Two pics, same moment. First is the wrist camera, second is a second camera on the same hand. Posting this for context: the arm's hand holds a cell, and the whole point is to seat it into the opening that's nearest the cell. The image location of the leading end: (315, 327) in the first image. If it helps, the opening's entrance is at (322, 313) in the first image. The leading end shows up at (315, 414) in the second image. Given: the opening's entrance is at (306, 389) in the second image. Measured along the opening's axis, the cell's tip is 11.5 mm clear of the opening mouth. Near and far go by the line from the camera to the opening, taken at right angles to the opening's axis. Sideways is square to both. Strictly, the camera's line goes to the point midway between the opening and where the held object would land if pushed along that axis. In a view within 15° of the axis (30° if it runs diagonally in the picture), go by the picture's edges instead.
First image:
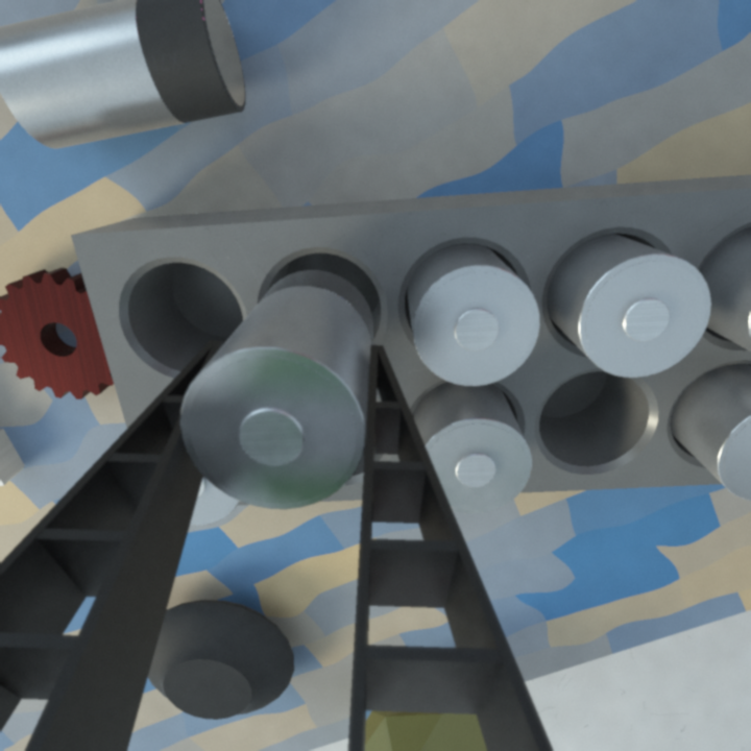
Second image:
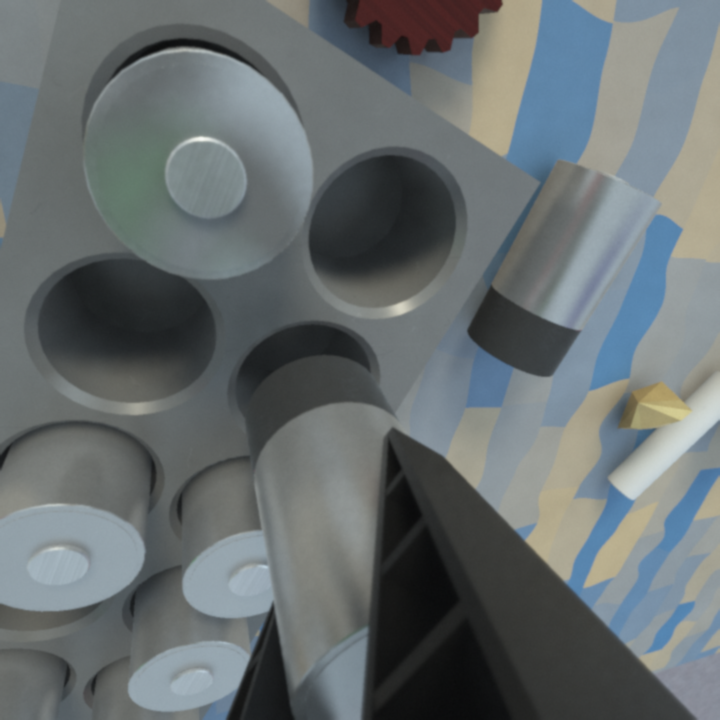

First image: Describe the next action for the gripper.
It's lined up and straight, so slide it straight in.
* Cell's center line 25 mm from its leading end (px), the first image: (302, 360)
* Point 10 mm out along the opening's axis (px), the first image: (318, 323)
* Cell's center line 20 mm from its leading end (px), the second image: (336, 472)
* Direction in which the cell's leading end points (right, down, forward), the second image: [-0.29, -0.51, 0.81]
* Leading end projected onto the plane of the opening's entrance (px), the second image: (305, 387)
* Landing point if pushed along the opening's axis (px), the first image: (320, 315)
